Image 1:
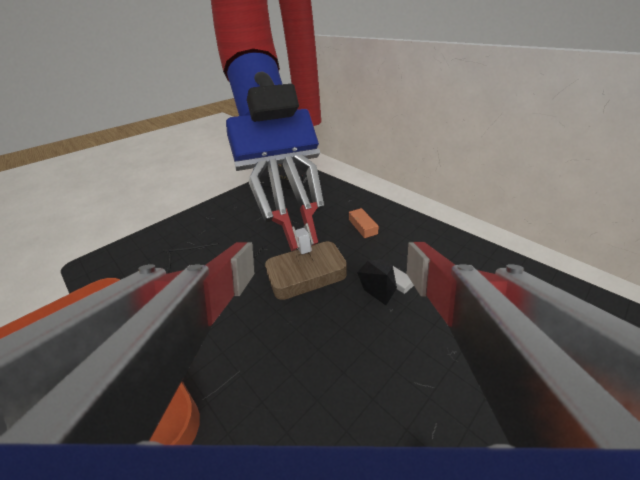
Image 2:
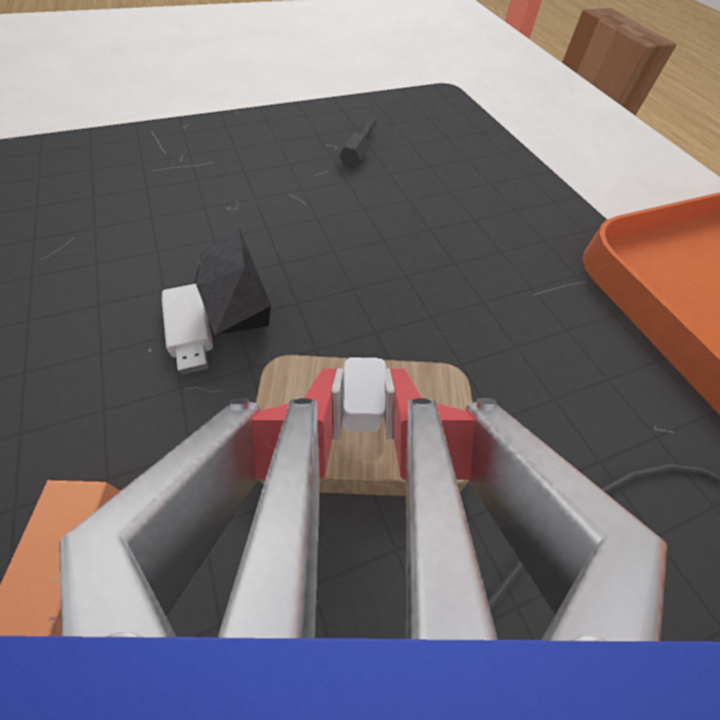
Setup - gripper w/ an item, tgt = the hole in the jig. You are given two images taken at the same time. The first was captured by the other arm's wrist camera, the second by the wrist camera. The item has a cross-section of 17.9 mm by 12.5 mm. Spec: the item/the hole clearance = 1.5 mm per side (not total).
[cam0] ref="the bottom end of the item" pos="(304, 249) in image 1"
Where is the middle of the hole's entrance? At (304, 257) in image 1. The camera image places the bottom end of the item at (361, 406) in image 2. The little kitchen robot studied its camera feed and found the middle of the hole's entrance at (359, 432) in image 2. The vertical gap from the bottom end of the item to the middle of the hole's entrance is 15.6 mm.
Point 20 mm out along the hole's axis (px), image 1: (303, 244)
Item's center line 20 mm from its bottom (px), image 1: (301, 233)
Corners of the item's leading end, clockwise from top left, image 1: (296, 247), (307, 244), (312, 251), (301, 254)
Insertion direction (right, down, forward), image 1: [0.05, 0.78, 0.62]
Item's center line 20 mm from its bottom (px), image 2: (364, 386)
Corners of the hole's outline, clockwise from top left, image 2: (340, 406), (380, 408), (380, 460), (337, 458)
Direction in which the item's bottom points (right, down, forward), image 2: [-0.04, 0.41, 0.91]
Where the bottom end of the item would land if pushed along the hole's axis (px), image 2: (359, 425)
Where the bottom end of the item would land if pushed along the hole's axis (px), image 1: (305, 259)
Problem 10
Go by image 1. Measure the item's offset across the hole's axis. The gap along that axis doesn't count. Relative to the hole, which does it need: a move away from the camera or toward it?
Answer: away
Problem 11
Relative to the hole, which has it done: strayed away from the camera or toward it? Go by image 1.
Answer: toward
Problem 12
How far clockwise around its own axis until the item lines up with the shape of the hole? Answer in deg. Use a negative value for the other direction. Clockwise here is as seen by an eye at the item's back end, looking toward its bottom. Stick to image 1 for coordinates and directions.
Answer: 1.3
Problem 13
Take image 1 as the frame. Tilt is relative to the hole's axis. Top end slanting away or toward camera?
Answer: away
